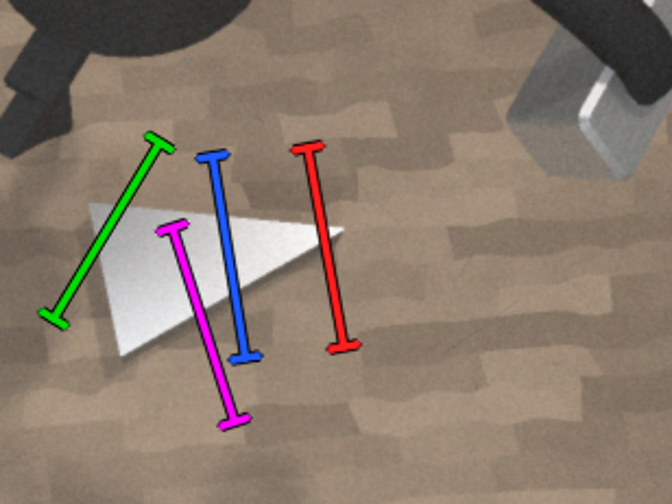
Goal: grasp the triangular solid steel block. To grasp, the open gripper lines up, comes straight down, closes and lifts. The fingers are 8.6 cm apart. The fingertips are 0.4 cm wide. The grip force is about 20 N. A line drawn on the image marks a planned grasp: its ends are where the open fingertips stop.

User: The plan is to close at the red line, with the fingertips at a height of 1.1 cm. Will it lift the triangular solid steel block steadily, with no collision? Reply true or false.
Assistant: false
